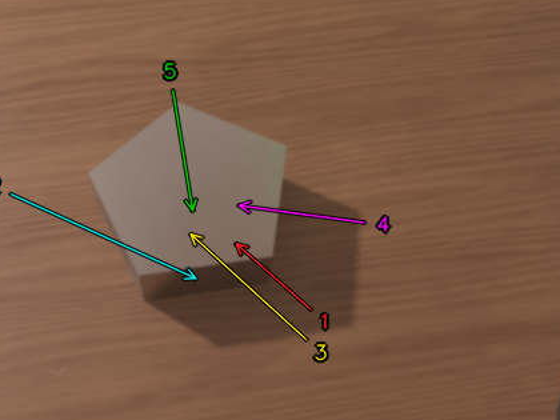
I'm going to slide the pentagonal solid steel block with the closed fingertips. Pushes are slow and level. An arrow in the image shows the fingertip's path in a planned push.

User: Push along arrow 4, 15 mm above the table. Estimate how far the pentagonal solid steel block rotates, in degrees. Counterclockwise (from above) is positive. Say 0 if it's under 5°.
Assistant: 0
